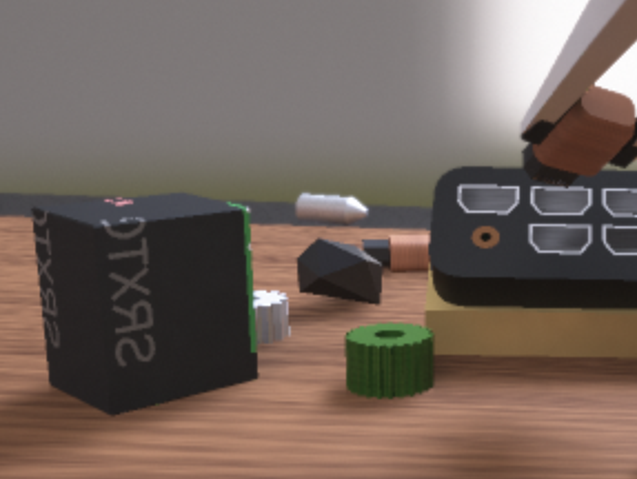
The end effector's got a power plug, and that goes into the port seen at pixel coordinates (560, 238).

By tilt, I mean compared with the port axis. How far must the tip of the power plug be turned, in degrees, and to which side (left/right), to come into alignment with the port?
27 degrees, right

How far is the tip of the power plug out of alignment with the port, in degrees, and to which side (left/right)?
27 degrees, left

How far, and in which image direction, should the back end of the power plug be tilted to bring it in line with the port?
27° to the left

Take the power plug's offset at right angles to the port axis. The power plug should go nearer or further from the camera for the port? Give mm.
Nearer, 5.3 mm.

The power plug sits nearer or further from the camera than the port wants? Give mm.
Further, 5.3 mm.

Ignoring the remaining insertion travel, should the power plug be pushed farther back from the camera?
No.

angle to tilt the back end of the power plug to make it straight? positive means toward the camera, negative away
-6°

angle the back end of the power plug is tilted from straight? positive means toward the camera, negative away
+6°

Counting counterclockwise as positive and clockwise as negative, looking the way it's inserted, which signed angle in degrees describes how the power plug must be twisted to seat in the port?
-5°

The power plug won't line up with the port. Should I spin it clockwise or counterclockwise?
Spin it 5° clockwise.

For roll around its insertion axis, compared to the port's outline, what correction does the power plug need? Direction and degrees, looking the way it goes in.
Clockwise 5°

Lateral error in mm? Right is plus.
-4.4 mm

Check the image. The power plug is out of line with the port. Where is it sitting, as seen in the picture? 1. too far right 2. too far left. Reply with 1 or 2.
2

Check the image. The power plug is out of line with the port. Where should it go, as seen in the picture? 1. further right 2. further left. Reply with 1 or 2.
1
